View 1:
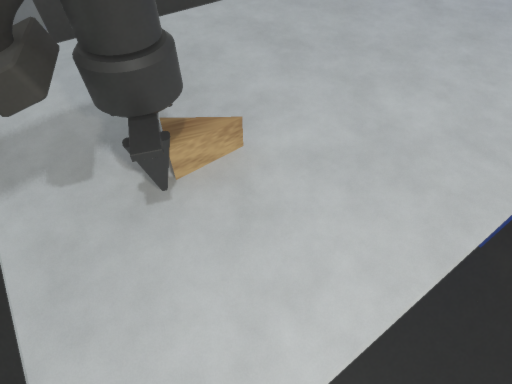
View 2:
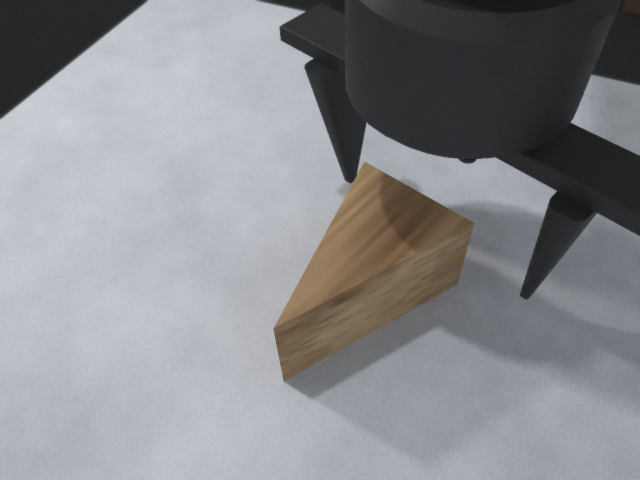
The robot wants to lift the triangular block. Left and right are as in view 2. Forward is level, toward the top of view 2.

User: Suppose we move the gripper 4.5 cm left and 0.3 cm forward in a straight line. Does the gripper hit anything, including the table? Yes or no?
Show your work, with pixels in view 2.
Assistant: Path of the gripper's tip: [430, 232] to [309, 229]
Height above the table: 0.8 cm to 0.8 cm
After 2.8 cm, a finger hits the triangular block at [462, 229].
Answer: Yes
